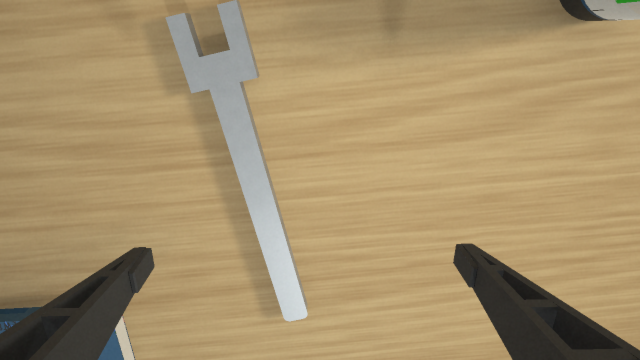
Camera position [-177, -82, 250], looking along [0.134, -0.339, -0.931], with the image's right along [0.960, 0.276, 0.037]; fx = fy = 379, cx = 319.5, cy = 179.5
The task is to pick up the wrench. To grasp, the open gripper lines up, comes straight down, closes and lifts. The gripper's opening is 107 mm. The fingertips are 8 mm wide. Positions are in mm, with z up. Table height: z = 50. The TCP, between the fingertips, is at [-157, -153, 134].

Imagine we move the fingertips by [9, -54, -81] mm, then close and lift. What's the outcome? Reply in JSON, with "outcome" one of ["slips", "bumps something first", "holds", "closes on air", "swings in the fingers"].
{"outcome": "swings in the fingers"}
